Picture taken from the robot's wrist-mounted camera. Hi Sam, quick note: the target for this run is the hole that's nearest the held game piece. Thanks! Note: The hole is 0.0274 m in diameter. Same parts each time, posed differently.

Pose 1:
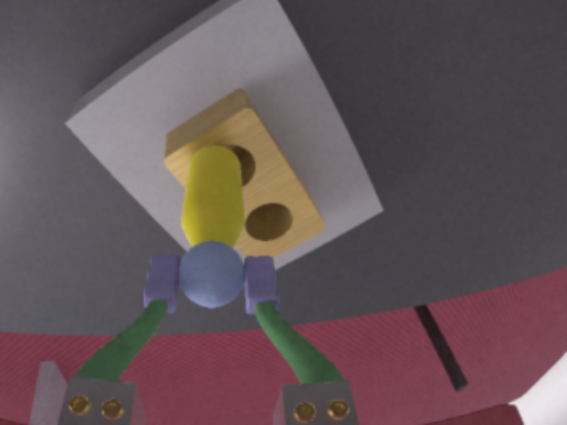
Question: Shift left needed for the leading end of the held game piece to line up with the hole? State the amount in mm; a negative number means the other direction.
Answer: -6.7

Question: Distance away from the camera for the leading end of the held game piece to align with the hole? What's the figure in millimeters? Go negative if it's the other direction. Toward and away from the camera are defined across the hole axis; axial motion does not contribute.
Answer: 3.0

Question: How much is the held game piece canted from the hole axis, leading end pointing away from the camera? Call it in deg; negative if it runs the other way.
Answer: 3
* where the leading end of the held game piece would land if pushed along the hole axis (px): (214, 166)

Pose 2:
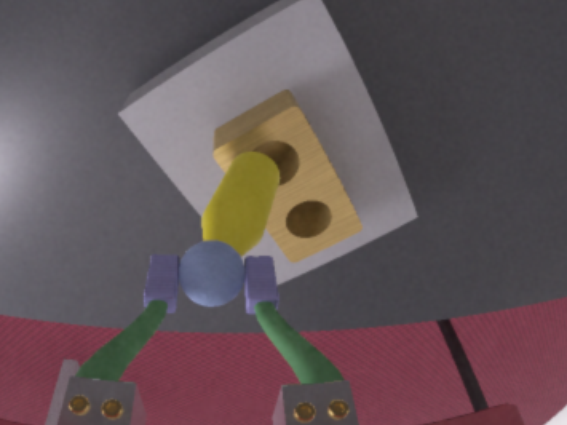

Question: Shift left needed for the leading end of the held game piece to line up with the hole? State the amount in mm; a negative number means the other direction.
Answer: -10.5

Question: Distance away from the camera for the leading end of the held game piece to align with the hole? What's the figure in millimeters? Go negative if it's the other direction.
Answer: 3.9

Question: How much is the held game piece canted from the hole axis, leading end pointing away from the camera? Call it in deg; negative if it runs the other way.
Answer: 5
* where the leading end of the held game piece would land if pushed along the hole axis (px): (252, 161)

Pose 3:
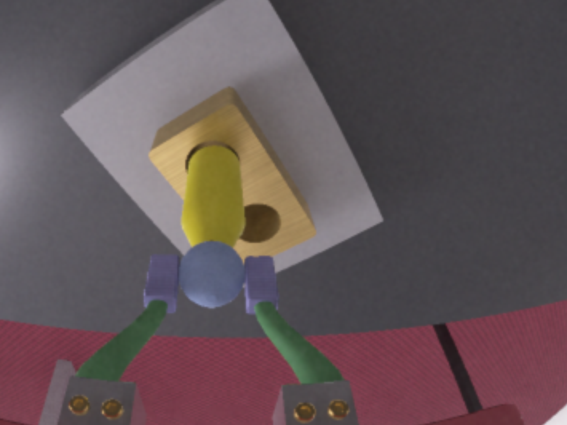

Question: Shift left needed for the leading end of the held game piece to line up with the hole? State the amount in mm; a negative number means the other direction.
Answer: 0.9

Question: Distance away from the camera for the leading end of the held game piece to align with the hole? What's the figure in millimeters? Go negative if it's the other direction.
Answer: 0.0

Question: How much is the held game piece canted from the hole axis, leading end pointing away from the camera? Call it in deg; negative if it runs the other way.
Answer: 0
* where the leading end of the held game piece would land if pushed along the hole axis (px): (214, 165)

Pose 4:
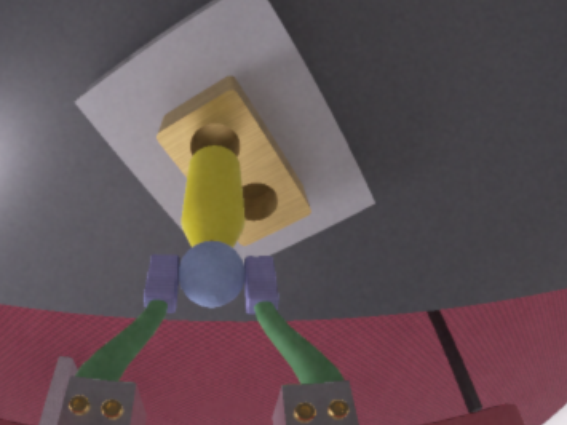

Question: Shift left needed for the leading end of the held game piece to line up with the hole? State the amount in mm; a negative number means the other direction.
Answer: 0.0

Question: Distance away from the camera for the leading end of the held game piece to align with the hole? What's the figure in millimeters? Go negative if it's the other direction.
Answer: 0.0

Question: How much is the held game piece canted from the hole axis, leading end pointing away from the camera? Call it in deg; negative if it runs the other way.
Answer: 0
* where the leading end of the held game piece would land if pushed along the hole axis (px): (215, 146)

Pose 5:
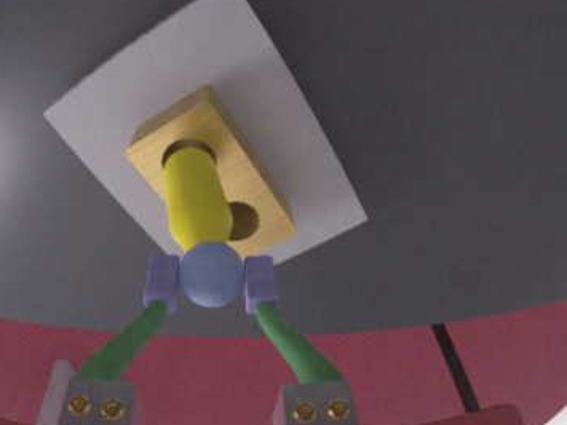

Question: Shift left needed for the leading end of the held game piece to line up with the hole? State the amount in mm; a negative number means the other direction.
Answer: 0.8

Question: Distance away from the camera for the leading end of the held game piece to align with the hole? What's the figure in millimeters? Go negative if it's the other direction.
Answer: -1.8

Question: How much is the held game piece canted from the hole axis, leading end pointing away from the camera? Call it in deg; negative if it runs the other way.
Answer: 2
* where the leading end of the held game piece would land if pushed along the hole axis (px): (190, 166)

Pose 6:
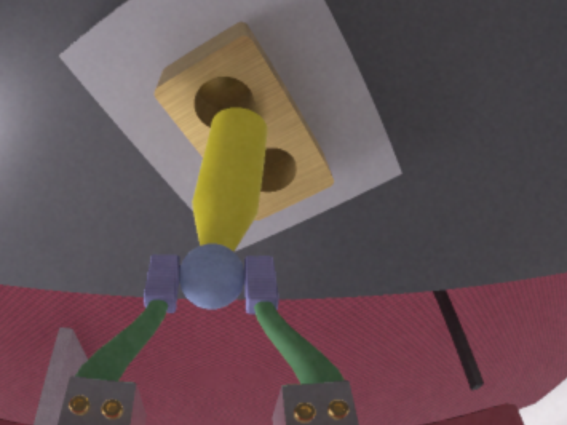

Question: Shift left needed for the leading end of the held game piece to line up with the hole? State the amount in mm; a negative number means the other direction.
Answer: 6.4

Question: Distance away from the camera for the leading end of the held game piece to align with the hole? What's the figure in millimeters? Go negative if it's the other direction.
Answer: -8.9

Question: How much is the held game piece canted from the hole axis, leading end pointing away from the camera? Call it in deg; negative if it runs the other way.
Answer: -16
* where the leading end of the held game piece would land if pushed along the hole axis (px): (239, 121)

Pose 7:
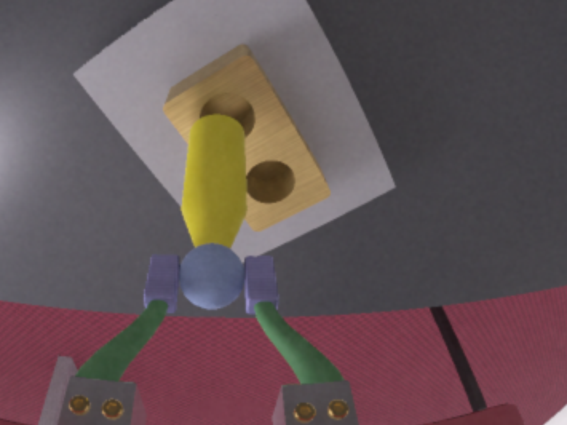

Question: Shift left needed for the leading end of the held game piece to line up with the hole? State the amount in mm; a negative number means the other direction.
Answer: -5.0

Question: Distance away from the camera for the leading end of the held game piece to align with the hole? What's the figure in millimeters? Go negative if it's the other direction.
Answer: -1.8

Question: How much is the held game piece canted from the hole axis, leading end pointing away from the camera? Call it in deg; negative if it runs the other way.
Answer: -17
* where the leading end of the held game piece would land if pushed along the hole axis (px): (217, 122)

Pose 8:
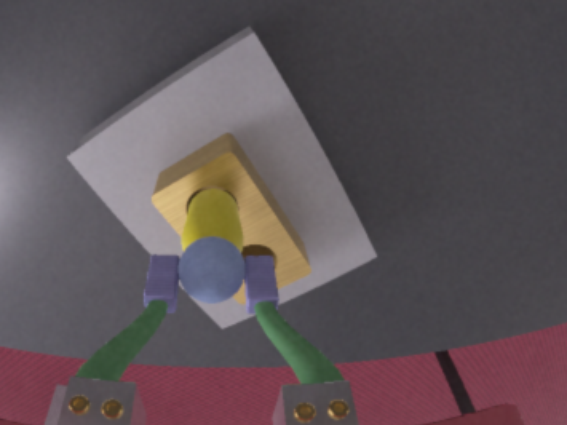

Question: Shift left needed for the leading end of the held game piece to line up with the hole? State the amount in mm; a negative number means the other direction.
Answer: 0.7

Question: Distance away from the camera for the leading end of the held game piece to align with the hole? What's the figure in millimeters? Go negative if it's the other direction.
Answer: 0.3

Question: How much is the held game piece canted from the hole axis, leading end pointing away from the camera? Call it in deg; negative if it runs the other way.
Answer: 17
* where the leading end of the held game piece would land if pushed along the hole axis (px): (213, 208)
